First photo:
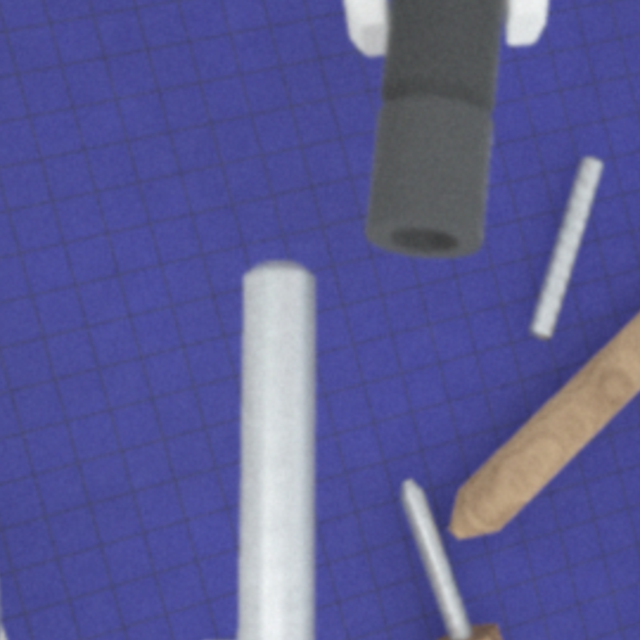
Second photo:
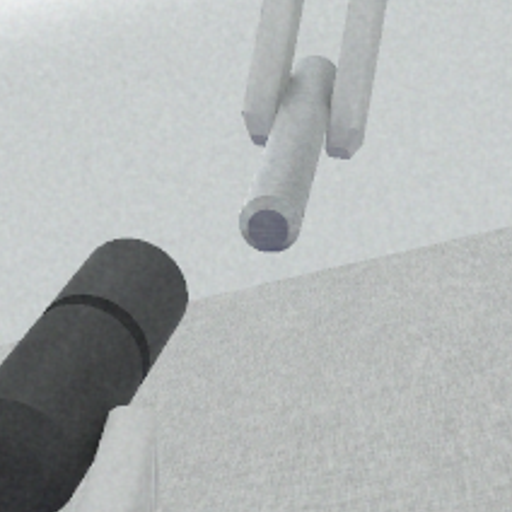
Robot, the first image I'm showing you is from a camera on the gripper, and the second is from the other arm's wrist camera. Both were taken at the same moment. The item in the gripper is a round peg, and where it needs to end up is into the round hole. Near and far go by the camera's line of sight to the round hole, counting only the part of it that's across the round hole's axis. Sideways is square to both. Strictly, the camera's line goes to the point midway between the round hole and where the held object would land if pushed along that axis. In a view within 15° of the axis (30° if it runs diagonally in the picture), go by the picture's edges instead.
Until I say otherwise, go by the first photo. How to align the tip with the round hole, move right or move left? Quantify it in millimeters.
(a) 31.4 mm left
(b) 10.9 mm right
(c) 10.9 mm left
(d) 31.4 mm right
b

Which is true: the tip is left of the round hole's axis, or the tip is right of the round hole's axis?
left

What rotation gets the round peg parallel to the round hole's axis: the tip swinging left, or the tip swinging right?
right

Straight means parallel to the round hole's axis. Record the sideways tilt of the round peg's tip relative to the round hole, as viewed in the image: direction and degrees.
Left, 6°

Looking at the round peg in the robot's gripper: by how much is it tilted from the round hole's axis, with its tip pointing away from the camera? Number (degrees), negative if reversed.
0

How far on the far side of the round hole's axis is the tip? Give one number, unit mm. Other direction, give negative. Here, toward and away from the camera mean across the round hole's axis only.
-3.6

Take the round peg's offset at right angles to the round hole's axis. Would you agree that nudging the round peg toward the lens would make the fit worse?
Yes
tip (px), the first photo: [280, 267]
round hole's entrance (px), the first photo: [423, 240]
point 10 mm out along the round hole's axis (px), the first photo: [411, 359]
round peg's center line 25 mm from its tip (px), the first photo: [276, 597]
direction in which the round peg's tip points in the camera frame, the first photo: [-0.03, -0.97, 0.23]
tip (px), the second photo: [268, 228]
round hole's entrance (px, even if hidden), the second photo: [134, 289]
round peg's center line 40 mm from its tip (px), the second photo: [314, 82]
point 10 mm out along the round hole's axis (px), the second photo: [169, 240]
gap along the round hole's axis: 4.8 mm
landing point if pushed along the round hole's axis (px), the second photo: [254, 252]
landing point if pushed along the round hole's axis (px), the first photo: [287, 209]

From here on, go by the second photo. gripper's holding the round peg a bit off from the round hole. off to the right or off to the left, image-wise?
to the right

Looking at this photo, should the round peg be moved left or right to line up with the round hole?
It should be moved left.
